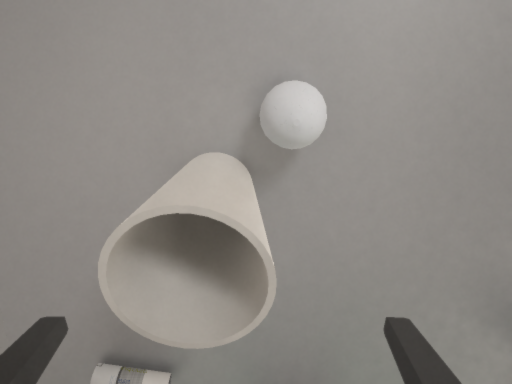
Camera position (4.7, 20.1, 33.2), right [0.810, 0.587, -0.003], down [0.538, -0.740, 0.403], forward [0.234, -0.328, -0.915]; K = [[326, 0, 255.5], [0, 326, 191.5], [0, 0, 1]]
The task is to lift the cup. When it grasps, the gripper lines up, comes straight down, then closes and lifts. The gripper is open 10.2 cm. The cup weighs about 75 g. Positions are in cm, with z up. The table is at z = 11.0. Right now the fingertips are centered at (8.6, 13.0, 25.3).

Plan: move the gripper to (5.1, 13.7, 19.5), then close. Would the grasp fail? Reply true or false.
true

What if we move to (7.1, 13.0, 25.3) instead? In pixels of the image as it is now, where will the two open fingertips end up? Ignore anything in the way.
(22, 301) and (350, 302)

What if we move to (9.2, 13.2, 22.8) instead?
(116, 278) and (376, 278)

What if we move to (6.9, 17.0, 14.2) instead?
(169, 121) and (344, 121)

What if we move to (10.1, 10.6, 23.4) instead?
(103, 338) and (352, 339)

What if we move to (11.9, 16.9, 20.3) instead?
(231, 217) and (460, 218)

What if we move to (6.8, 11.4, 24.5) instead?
(12, 309) and (305, 310)
